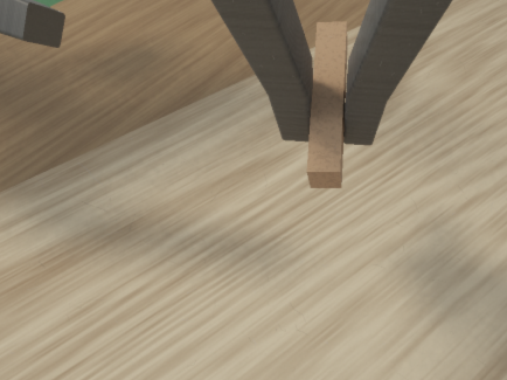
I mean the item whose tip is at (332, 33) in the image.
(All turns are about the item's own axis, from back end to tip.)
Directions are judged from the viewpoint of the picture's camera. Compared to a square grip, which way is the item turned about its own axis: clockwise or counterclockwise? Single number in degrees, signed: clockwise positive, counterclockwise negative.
-4

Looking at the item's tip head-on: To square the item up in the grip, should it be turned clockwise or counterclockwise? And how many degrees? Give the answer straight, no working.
counterclockwise, 4°
